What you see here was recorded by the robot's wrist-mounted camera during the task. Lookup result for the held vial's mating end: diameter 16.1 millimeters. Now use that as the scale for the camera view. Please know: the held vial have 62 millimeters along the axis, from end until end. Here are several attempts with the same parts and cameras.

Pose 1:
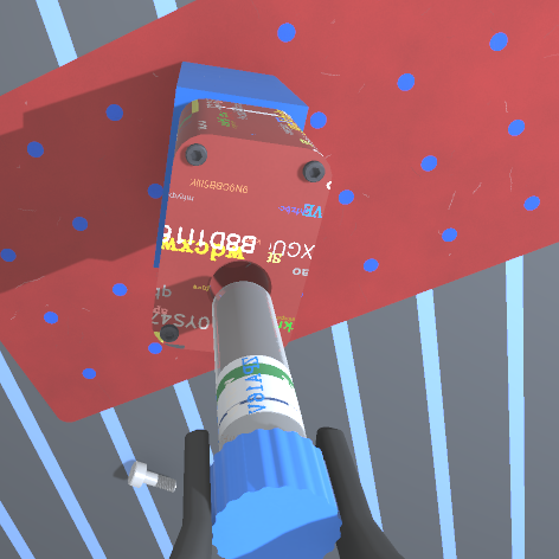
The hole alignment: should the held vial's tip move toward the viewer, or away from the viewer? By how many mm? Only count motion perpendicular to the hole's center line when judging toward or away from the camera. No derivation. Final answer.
0 mm
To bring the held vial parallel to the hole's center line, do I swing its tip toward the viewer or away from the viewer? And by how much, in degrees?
0°

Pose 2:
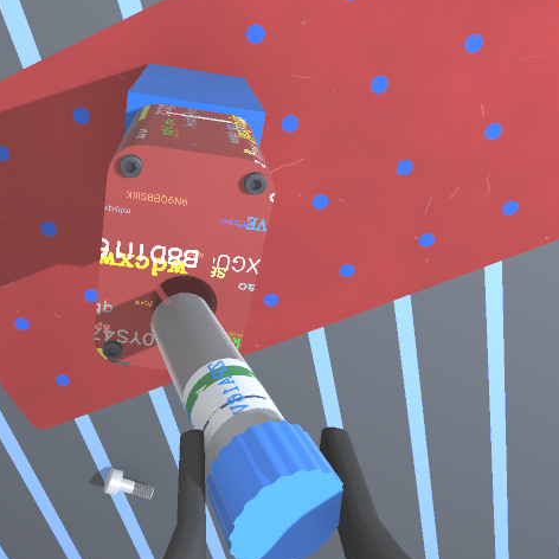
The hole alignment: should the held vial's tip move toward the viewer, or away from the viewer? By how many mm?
Toward, 2 mm
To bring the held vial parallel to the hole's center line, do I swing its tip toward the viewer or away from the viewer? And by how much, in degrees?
Toward, 5°

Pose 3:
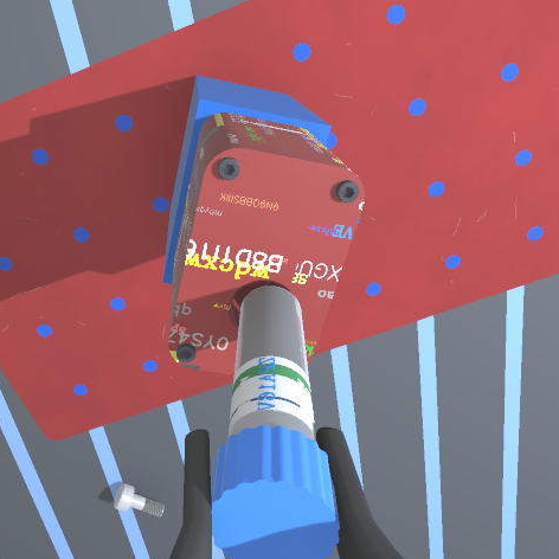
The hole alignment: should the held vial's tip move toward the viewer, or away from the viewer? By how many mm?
Away, 1 mm

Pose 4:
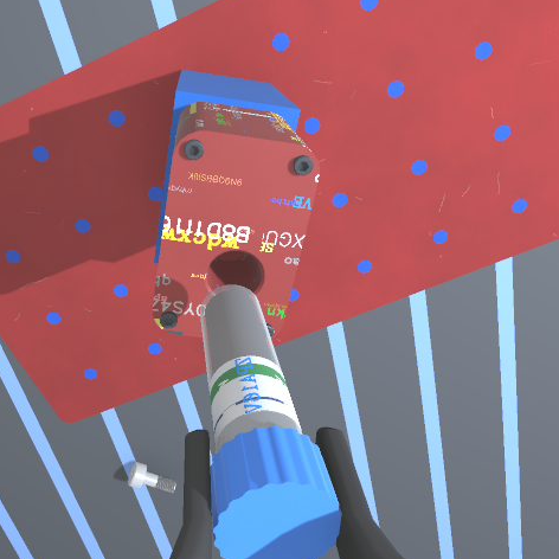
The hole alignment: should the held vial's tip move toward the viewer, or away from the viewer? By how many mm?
0 mm
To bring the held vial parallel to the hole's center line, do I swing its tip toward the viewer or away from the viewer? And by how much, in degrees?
Away, 1°

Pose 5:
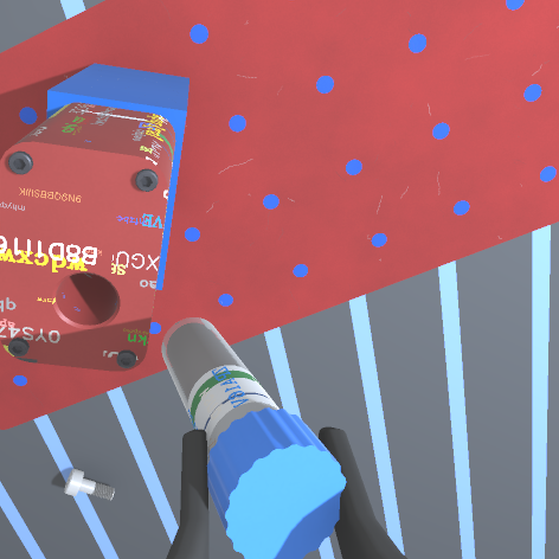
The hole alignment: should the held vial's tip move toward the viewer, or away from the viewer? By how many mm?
Toward, 4 mm
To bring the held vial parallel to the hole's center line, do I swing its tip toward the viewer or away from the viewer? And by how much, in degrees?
Toward, 17°

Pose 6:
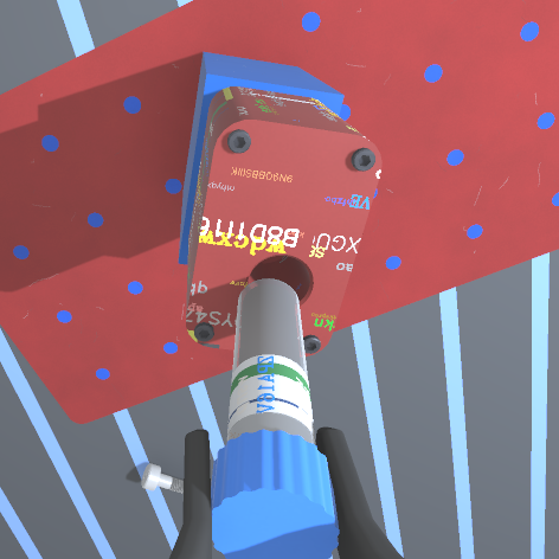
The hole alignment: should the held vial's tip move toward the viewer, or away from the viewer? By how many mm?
Toward, 3 mm

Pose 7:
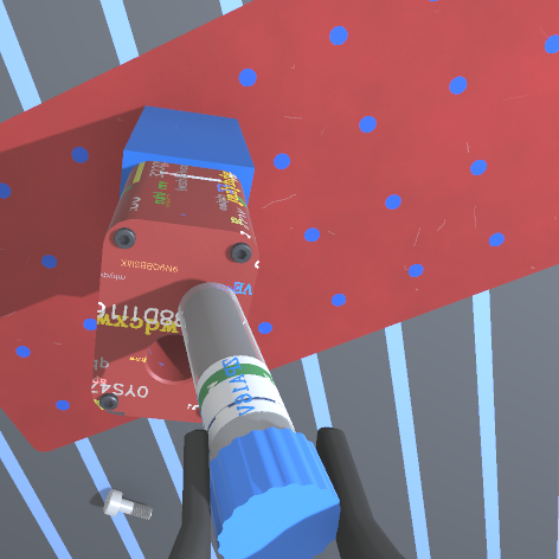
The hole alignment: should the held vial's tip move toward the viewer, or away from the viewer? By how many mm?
Away, 21 mm

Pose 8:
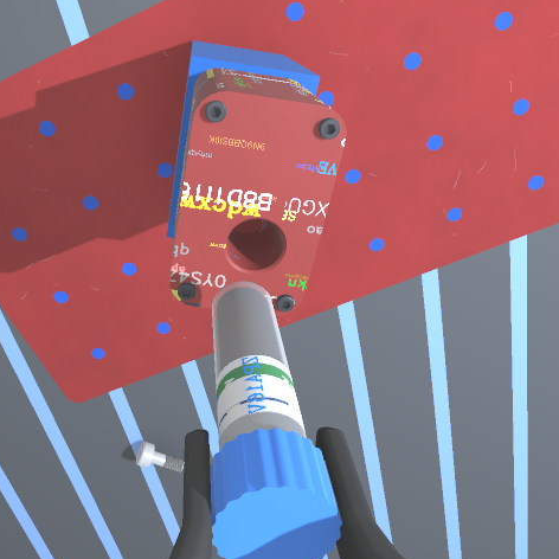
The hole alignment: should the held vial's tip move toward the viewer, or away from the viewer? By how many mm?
Toward, 8 mm
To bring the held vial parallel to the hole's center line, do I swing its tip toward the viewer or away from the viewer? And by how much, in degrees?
0°
